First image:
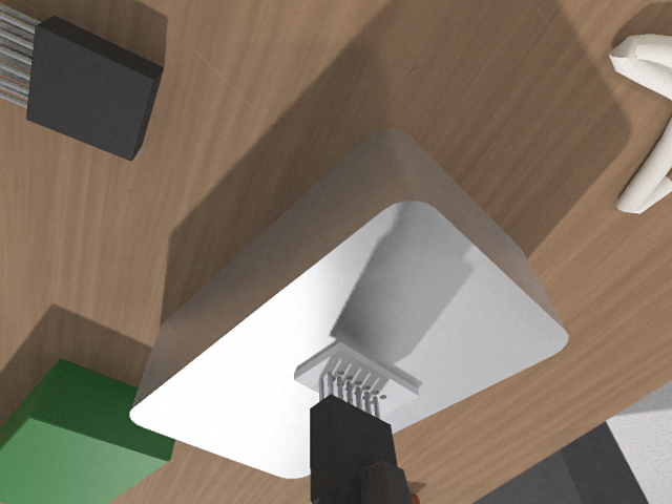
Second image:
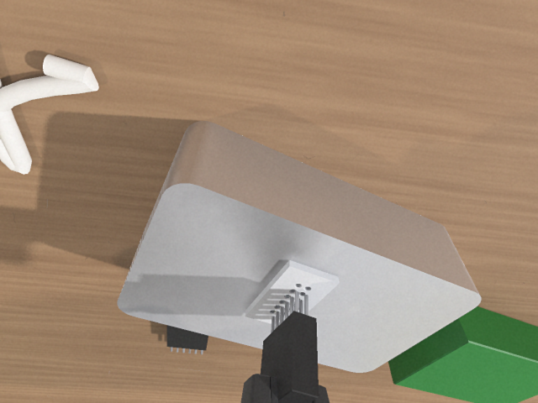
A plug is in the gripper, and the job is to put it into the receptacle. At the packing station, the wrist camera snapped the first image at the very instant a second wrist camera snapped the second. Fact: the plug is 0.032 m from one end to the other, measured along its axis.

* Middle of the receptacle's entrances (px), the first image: (358, 388)
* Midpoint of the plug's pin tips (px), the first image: (348, 388)
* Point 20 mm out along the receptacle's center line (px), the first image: (363, 460)
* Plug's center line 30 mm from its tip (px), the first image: (358, 501)
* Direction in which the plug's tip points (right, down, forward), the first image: [-0.05, -0.60, 0.80]
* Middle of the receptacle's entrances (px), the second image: (289, 300)
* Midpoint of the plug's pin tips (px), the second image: (289, 306)
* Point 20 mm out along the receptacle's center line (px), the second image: (292, 359)
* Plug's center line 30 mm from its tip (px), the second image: (286, 400)
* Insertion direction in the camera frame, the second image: [0.01, -0.66, 0.75]
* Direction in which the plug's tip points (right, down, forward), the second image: [0.07, -0.65, 0.75]
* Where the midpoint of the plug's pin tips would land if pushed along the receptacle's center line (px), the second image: (289, 305)
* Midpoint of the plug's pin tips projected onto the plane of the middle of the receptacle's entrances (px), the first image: (348, 387)
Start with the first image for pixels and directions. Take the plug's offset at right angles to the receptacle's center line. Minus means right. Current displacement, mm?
2.6 mm
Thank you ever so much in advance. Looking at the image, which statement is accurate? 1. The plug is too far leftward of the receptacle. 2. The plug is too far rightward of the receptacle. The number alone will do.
1
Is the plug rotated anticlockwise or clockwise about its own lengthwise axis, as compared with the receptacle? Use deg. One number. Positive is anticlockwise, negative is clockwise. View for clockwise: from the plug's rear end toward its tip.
2
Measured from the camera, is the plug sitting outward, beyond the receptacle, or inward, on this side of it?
Inward
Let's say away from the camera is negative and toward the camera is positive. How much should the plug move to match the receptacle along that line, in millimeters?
-1.0 mm
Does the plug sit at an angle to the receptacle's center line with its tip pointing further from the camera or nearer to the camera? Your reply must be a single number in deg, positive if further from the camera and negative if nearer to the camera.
4
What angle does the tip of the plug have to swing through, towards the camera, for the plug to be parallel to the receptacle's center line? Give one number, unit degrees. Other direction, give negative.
4
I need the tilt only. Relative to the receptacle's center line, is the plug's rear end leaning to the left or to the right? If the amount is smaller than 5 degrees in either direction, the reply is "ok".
ok
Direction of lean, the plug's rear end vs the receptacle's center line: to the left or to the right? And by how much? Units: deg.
Right, 1 degree
